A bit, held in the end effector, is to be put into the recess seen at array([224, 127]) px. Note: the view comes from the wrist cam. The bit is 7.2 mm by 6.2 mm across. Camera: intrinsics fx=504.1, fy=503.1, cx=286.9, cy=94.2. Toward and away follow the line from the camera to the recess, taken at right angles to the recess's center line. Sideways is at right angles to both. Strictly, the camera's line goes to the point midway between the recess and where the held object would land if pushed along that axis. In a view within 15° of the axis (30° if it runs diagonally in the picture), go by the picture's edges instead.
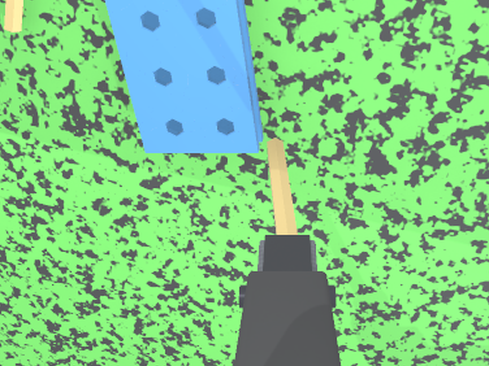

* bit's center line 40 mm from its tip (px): [283, 213]
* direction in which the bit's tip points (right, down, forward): [-0.10, -0.47, 0.88]
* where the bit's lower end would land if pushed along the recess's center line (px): [277, 135]
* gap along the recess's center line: 7.1 mm
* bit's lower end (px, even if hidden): [274, 144]

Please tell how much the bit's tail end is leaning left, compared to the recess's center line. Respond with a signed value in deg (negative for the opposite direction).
-13

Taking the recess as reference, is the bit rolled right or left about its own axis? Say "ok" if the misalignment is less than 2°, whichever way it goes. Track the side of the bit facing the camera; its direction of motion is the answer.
right
